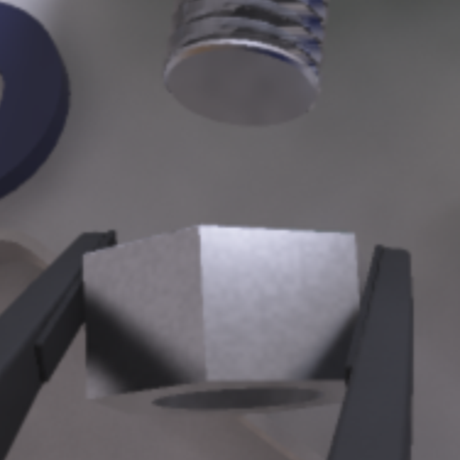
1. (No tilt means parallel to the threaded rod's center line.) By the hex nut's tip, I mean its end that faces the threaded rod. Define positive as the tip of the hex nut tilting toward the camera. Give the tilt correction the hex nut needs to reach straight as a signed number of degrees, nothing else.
-9
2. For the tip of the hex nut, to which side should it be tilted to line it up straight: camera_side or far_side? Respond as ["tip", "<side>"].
["tip", "far_side"]
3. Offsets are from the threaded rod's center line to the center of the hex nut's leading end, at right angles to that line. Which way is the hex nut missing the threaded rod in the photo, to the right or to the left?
It's missing it to the right.
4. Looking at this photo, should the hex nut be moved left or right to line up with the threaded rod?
It should be moved left.
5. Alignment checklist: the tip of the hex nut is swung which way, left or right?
left
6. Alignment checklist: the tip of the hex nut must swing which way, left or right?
right
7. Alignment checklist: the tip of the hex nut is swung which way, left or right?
left
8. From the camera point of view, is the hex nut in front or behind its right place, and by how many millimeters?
Behind, 11.8 mm
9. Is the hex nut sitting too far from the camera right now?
Yes
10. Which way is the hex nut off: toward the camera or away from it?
Away from the camera, 11.8 mm.
